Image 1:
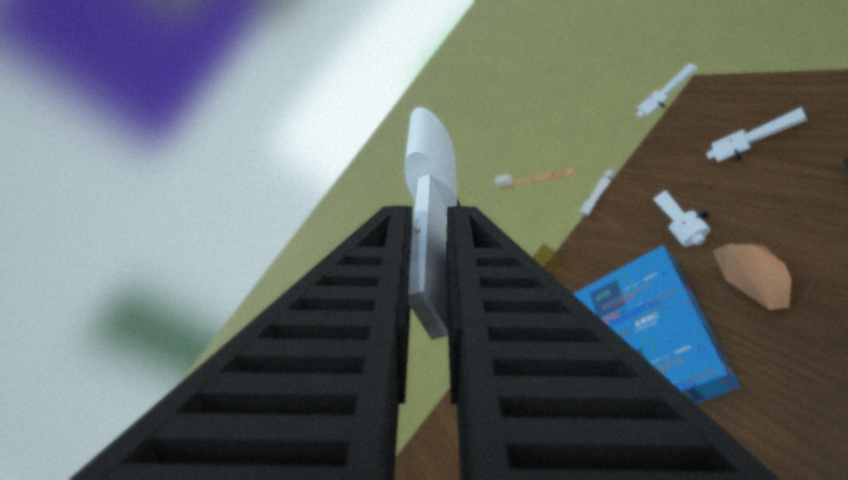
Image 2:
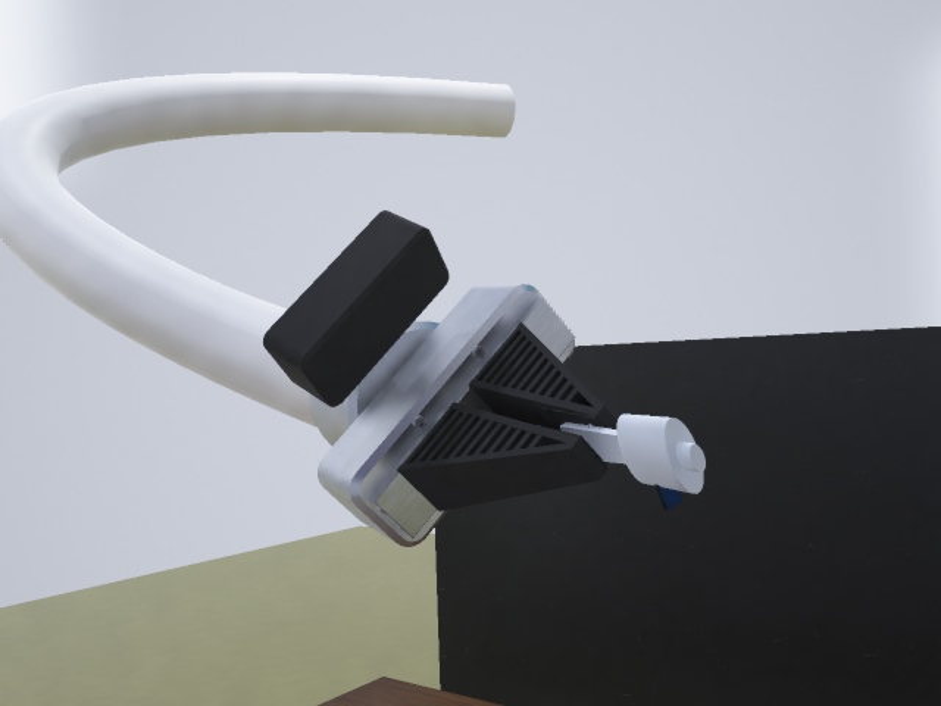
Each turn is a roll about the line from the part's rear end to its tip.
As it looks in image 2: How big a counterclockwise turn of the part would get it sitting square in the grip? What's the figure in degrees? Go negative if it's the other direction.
23

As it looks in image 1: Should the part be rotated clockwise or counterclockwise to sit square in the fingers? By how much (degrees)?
23° clockwise

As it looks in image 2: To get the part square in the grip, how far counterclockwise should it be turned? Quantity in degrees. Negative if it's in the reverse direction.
23

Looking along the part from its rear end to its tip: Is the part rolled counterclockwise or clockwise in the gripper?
Counterclockwise
